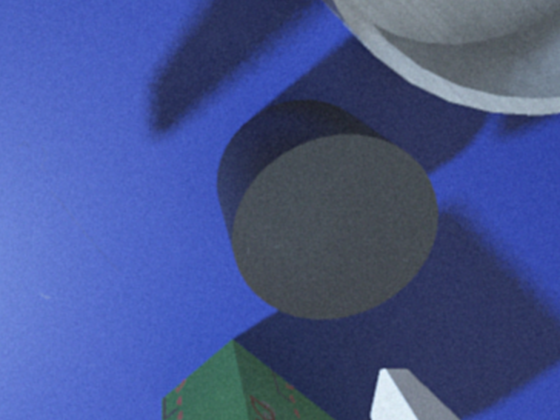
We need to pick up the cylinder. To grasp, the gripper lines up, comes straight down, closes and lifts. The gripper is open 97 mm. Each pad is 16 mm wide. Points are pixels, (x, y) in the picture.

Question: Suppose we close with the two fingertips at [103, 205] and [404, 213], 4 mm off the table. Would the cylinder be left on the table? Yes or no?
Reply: No
